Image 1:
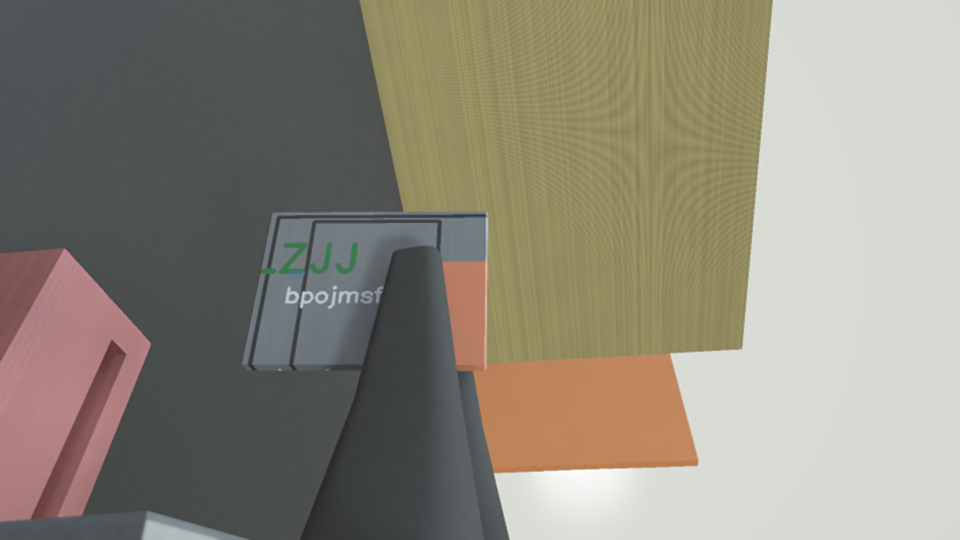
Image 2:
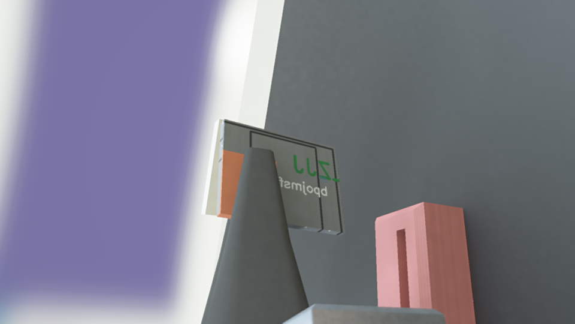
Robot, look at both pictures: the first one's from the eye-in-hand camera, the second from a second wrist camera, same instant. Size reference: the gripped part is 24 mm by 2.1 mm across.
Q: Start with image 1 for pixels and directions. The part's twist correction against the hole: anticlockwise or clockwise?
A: The twist correction is clockwise.
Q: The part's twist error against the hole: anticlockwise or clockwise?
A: The twist error is anticlockwise.
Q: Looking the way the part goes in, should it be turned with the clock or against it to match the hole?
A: With it
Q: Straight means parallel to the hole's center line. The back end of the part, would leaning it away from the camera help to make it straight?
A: No
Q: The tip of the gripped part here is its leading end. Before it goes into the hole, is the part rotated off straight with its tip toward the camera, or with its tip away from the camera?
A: It's rotated with its tip toward the camera.
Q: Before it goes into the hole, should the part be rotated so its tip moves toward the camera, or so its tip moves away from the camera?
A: It should be rotated so its tip moves away from the camera.
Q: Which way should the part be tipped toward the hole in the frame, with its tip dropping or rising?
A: dropping
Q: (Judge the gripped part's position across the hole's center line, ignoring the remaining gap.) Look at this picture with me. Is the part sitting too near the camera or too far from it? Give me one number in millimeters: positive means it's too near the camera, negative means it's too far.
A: -12 mm
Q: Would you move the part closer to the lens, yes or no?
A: Yes
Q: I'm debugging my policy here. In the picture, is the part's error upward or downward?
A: Upward
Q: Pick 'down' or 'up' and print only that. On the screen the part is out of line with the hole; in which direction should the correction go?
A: down
